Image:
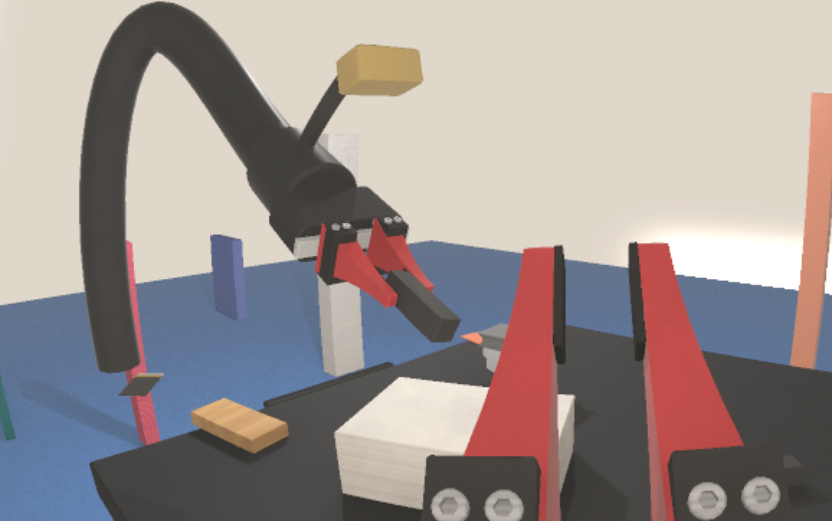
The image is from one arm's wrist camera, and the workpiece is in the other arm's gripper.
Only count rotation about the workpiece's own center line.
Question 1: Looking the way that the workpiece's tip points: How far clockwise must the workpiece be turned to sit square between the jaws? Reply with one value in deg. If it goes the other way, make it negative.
14
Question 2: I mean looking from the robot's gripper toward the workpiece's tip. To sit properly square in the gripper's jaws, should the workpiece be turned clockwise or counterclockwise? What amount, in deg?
14° clockwise
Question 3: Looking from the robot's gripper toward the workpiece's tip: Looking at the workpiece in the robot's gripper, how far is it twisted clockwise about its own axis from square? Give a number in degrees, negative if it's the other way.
-14
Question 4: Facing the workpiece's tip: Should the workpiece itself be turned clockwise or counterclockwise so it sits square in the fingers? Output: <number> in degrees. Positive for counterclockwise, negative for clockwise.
14
